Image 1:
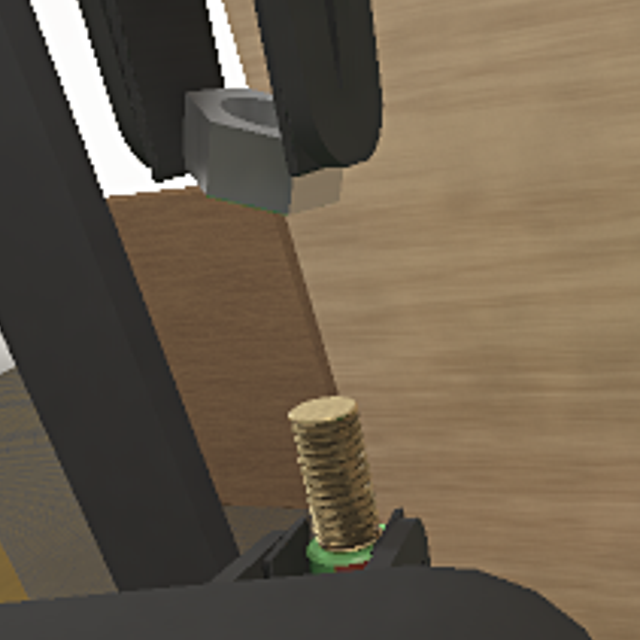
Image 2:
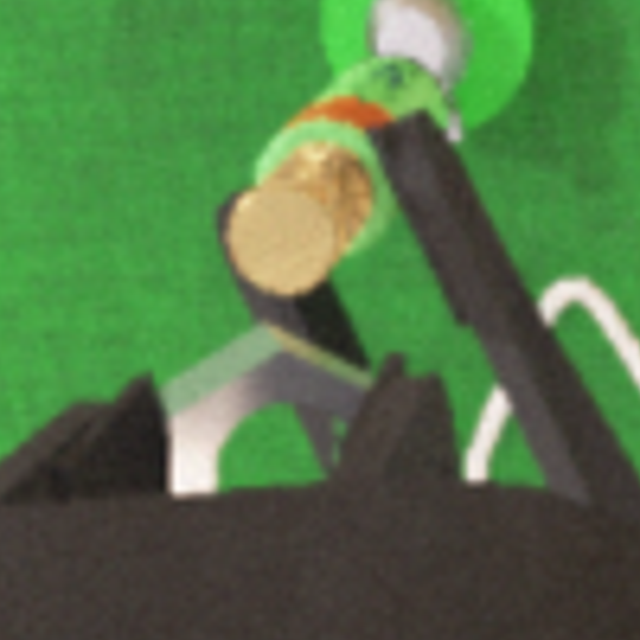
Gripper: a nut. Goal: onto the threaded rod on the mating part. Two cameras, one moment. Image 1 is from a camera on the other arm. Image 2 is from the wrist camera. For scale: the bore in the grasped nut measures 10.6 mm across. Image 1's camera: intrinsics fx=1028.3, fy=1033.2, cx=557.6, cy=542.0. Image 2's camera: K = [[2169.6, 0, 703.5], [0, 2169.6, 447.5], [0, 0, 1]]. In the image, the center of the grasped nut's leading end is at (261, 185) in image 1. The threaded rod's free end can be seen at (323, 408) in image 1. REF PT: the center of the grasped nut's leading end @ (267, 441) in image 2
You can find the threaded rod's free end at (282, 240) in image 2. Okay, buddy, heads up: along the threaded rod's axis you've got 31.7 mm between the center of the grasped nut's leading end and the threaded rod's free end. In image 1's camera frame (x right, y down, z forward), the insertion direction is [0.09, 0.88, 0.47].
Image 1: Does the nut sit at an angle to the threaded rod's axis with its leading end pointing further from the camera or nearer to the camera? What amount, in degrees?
Further, 13°

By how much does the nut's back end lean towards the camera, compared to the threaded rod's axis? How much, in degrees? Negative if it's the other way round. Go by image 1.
13

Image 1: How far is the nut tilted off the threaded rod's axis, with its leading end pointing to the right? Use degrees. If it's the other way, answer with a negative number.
-17

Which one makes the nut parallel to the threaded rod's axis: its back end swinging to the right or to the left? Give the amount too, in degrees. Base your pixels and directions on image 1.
Left, 17°

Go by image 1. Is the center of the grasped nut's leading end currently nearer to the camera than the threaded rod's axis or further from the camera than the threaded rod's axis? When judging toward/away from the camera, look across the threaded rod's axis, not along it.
Nearer

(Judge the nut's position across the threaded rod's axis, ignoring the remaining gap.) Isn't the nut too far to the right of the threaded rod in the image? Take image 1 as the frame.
No

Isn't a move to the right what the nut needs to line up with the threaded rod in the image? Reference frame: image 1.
Yes
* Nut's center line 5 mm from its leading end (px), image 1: (265, 143)
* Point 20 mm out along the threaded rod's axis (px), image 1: (293, 266)
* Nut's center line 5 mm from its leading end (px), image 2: (279, 460)
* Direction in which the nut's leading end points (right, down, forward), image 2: [-0.35, -0.27, 0.90]
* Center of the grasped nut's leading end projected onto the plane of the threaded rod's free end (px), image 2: (339, 329)
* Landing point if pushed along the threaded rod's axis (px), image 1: (314, 431)

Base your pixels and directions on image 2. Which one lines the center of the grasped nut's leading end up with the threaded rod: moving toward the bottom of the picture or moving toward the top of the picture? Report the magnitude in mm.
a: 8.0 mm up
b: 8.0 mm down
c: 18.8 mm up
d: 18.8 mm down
a

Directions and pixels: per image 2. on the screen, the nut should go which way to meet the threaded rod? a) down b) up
b
